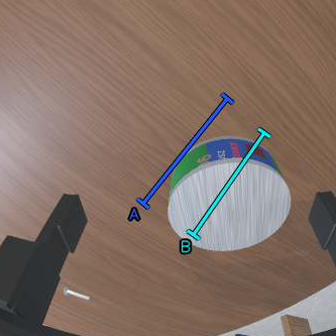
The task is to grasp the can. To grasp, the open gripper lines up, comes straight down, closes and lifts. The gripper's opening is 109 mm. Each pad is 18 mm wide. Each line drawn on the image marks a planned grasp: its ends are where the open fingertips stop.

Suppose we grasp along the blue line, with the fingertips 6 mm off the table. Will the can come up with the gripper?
No.
